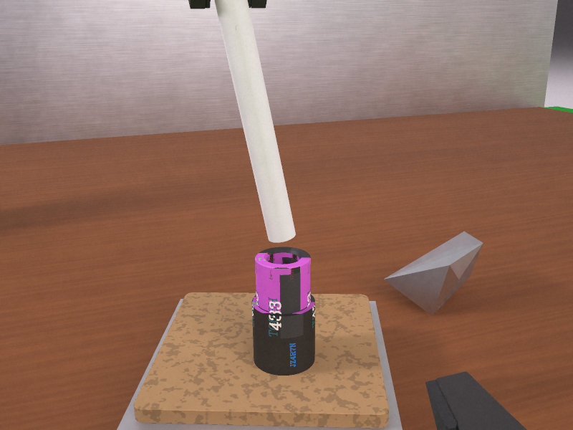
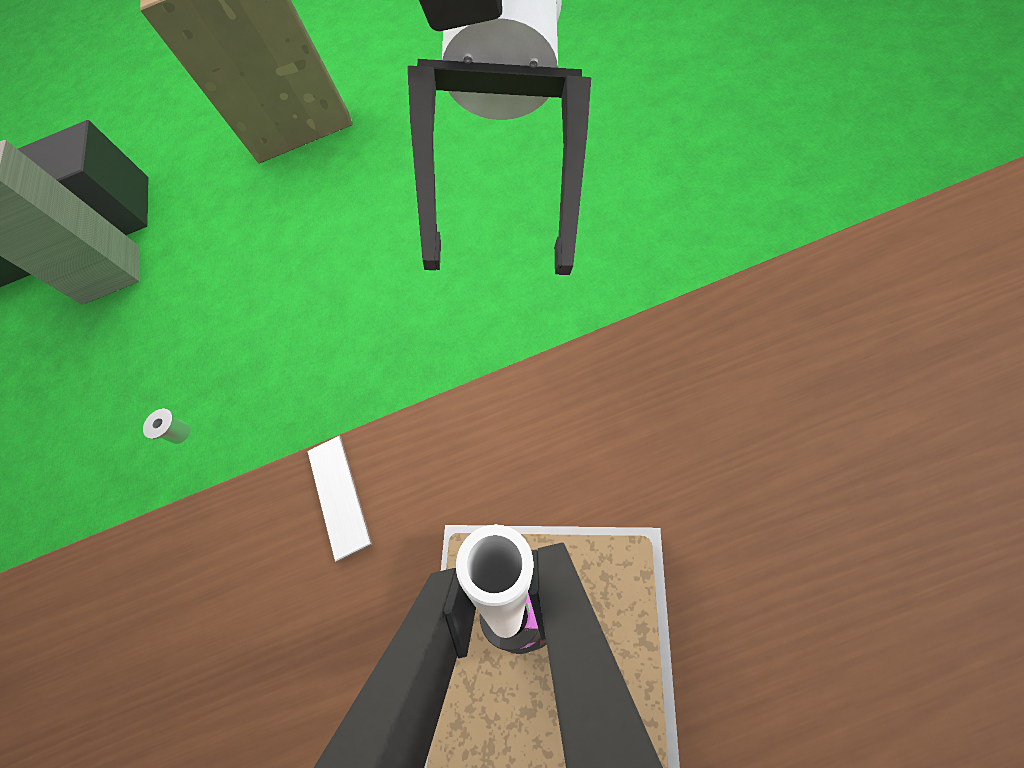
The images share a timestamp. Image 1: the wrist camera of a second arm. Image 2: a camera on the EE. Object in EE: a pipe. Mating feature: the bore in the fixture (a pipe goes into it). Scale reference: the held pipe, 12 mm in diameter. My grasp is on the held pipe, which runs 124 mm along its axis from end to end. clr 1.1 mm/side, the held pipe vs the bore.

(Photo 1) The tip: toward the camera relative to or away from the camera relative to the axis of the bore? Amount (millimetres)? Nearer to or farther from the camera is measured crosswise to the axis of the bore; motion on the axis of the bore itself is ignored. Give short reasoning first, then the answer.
Tip at (282, 236), bore at (282, 256)
Gap along the axis ≈ 8.8 mm
Pushed straight in, it lands at (282, 255)
Its miss has a component of 1.3 px away from the camera
Scale that way ≈ 0.89 px/mm
Offset = 1.3 / 0.89 = 1.5 mm
Answer: Away, 1.5 mm
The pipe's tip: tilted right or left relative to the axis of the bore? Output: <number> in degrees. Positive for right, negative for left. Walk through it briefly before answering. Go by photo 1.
Tip at (282, 236)
50 mm back along its center line: (257, 123)
If it were straight, that would be at (280, 120)
The difference has a component of 22.6 px left
At about 2.49 px/mm, that's 22.6 / 2.49 = 9.1 mm
Its rear end leans asin(9.1 / 50) = 10° that way, so its tip points right
Answer: 10
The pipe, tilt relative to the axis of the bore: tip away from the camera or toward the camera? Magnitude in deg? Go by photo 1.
Away, 3°
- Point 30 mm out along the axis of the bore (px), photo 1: (281, 190)
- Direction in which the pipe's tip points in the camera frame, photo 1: [0.19, 0.91, 0.36]
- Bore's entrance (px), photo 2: (509, 615)
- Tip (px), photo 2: (505, 619)
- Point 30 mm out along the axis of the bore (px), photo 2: (492, 614)
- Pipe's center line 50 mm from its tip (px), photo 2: (503, 607)
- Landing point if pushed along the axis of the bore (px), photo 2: (510, 620)
